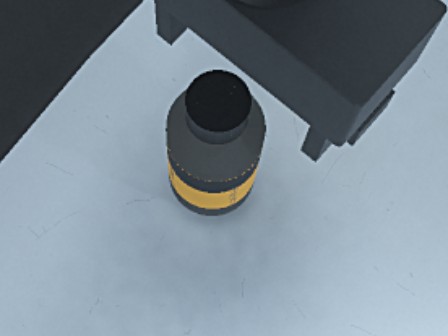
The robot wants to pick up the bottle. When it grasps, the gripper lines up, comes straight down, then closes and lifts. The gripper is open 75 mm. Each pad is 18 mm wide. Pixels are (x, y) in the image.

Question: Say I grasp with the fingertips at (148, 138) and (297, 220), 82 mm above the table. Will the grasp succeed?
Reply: No
